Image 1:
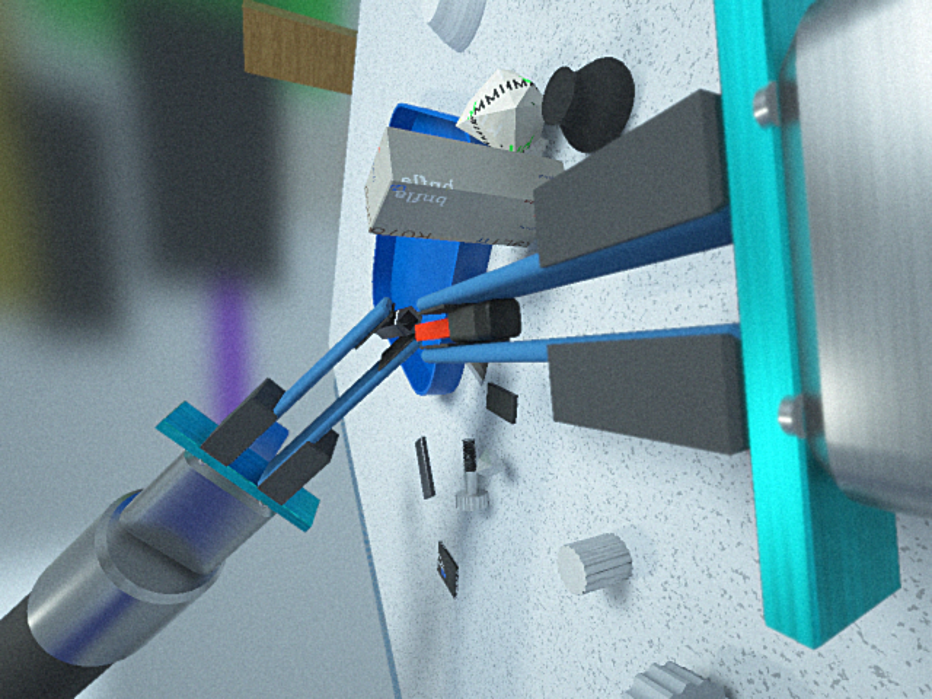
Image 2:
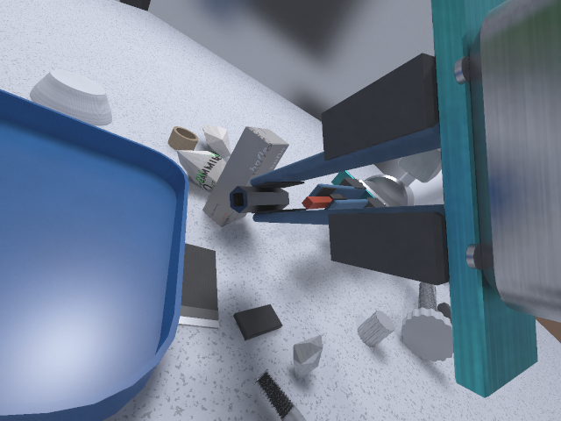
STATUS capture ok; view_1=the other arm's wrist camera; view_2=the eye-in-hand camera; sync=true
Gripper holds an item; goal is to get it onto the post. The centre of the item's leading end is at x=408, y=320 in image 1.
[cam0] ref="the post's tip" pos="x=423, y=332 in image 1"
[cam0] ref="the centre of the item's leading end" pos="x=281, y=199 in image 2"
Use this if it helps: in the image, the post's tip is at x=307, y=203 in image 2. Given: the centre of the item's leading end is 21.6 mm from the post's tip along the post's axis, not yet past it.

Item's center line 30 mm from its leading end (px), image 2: x=248, y=199

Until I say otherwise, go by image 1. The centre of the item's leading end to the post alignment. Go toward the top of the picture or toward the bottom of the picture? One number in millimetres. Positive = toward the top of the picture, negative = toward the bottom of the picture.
-6

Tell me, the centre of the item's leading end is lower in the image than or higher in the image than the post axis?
Higher
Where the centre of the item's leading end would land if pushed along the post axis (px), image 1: x=426, y=315

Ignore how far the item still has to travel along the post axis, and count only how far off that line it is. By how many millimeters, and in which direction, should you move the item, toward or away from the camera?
3 mm toward the camera
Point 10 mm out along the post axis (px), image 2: x=299, y=203
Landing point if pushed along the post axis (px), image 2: x=299, y=198
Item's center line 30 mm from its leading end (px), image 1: x=389, y=325
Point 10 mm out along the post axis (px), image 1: x=414, y=334

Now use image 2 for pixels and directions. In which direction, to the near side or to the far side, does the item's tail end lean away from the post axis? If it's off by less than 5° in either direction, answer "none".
none
